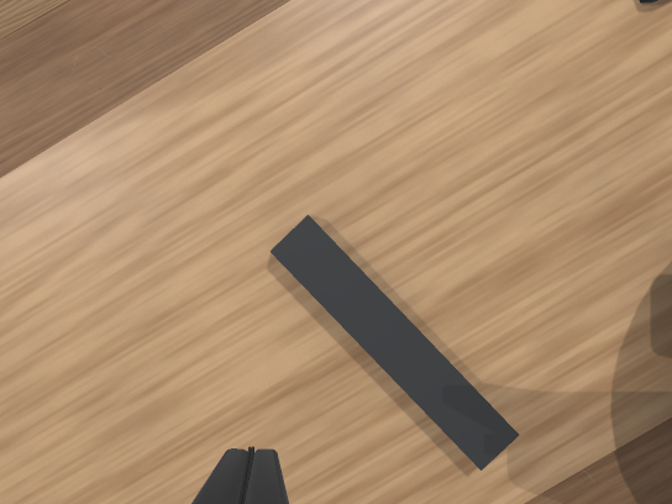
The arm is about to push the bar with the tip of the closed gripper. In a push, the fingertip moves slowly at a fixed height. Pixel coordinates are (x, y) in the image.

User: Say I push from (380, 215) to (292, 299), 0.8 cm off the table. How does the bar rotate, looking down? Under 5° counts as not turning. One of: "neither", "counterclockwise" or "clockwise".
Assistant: counterclockwise
